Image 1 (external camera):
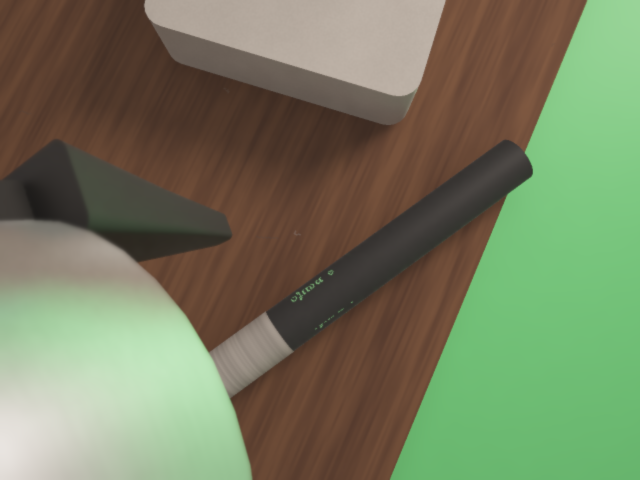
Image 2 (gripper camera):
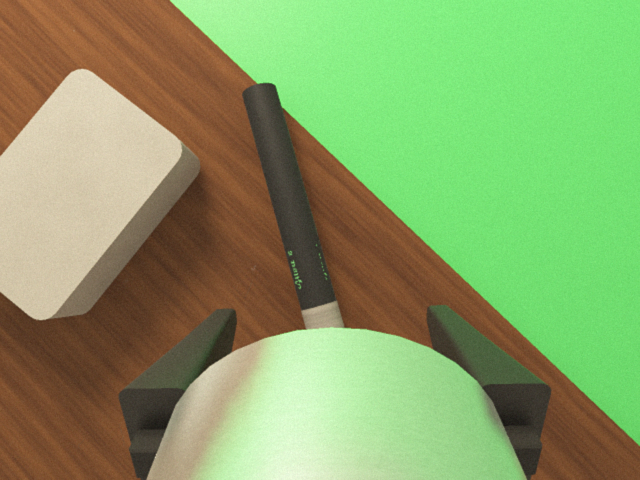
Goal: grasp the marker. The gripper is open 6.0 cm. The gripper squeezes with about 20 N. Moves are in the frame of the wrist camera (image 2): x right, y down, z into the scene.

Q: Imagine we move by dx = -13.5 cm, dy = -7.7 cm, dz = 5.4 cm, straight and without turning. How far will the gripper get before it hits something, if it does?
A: About 13.3 cm

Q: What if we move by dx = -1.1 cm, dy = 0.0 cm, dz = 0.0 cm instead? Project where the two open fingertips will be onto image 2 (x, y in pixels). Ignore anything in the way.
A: (200, 316) and (390, 313)

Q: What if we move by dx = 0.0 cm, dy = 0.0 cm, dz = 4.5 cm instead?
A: (256, 298) and (401, 295)
